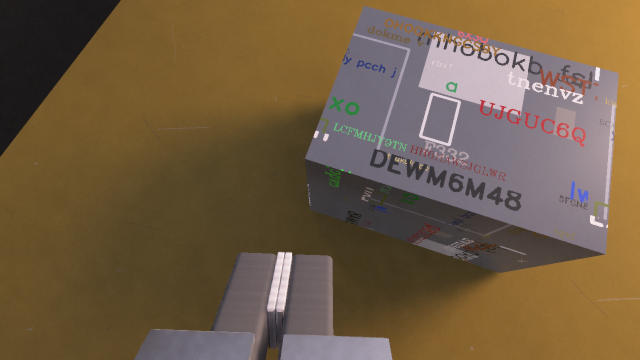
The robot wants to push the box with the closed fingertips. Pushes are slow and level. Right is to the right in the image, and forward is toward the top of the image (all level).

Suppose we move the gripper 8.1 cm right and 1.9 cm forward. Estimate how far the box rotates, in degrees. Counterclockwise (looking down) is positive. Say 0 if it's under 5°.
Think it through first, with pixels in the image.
The push goes from (285, 270) to (552, 205).
In the image, it goes mostly right.
The center of mass is at (438, 152). Projected to the push's height, it's at (463, 120).
The push's line passes below the center of mass.
Pushing right, below the center of mass, turns it counterclockwise.
Answer: 18

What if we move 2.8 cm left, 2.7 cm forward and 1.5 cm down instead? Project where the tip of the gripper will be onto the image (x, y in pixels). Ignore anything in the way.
(212, 194)

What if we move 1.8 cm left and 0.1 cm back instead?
(224, 273)

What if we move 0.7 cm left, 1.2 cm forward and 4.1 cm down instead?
(277, 248)

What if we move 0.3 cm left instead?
(274, 270)
